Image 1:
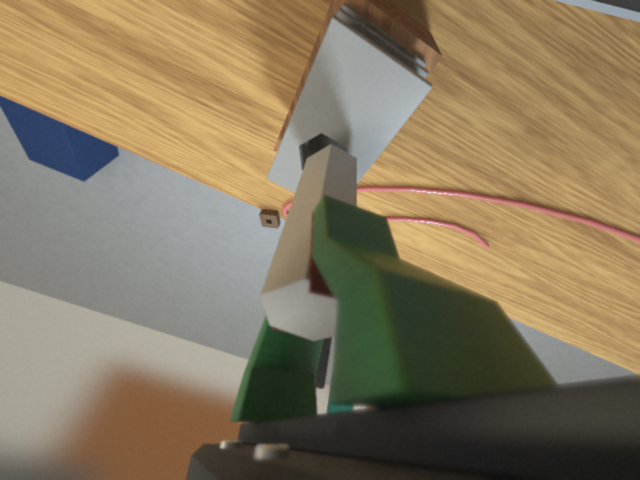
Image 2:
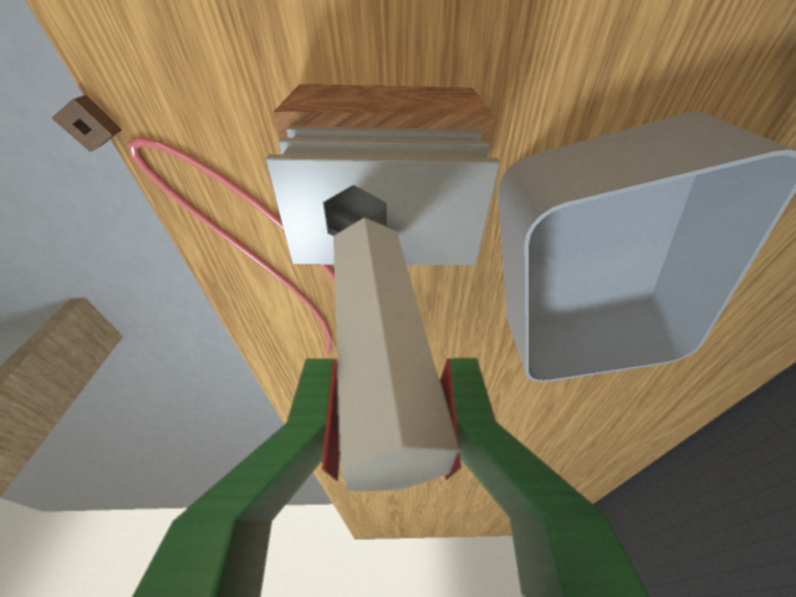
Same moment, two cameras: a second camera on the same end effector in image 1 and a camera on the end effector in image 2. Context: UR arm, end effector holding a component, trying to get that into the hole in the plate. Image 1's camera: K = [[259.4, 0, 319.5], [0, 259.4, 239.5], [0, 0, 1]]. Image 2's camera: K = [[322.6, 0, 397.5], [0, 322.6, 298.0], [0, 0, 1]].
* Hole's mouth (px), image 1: [323, 159]
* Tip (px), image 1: [332, 171]
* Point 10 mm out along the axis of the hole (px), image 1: [319, 169]
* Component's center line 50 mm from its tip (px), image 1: [322, 232]
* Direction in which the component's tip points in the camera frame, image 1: [0.11, -0.65, 0.75]
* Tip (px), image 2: [366, 249]
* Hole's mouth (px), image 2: [356, 218]
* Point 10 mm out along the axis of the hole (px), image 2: [354, 231]
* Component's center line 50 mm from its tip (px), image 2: [381, 347]
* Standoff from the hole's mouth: 14.2 mm
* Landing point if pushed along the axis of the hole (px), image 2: [368, 230]
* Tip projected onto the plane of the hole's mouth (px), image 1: [335, 157]
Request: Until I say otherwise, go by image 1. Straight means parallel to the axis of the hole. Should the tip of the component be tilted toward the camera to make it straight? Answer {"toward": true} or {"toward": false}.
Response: {"toward": true}
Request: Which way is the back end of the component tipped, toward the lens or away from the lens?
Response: Toward the lens
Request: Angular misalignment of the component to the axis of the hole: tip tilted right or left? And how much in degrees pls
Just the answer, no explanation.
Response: Left, 2°
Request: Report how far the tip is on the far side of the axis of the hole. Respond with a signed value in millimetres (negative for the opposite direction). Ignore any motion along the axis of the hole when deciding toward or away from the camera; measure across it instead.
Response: -3.6
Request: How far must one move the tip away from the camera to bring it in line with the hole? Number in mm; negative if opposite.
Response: 3.6
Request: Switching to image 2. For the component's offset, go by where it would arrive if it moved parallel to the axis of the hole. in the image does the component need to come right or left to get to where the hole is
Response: left
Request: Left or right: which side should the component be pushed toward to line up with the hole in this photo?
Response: left
